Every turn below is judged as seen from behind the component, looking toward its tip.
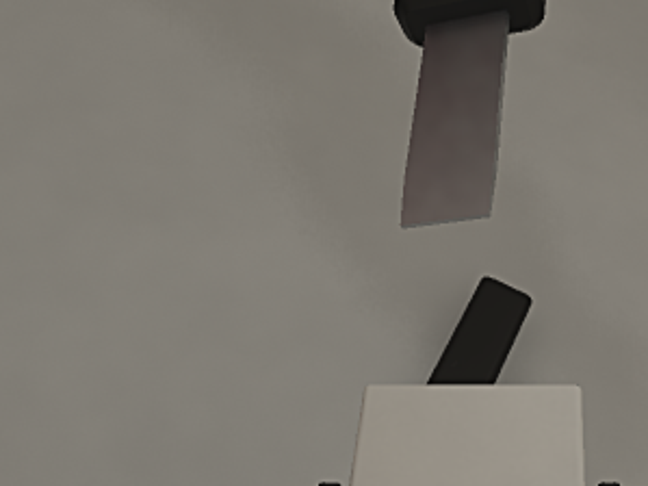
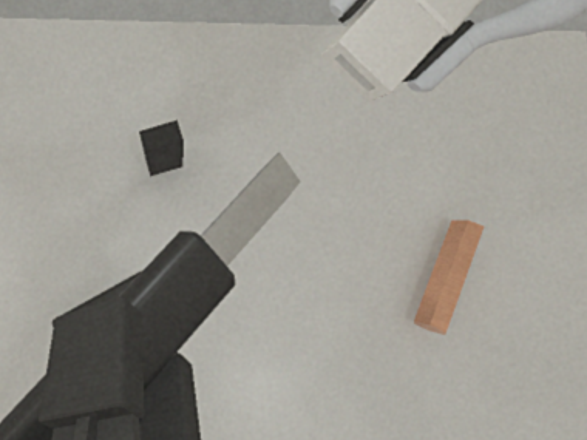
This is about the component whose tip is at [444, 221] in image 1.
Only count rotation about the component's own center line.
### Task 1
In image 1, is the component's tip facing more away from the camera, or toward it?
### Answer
Toward
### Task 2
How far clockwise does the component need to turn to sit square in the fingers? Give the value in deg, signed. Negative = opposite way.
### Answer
+22
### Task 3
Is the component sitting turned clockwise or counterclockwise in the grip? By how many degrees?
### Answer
Counterclockwise, 22°
